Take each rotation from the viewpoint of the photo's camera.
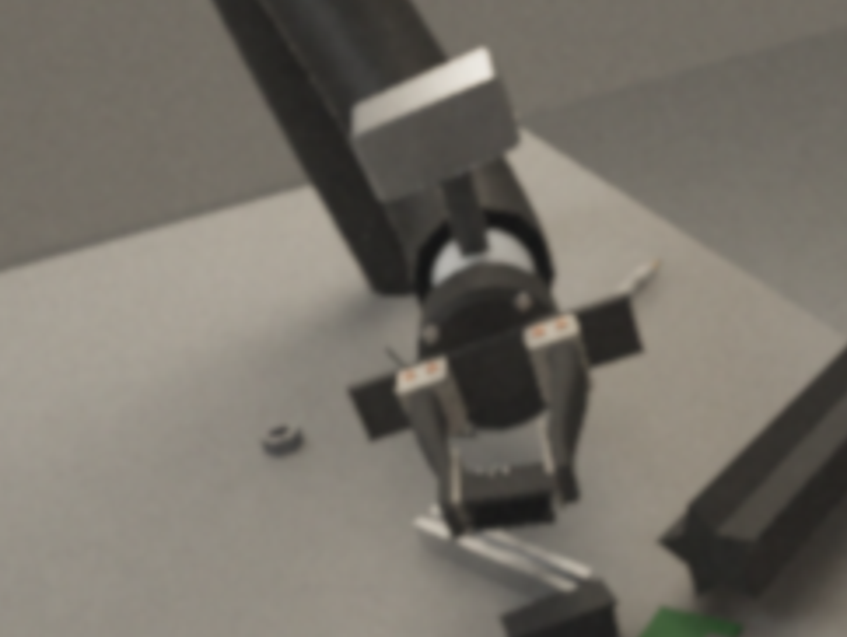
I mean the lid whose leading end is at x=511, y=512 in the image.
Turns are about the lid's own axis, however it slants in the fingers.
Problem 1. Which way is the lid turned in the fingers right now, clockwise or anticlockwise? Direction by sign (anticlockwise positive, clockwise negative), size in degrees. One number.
-12
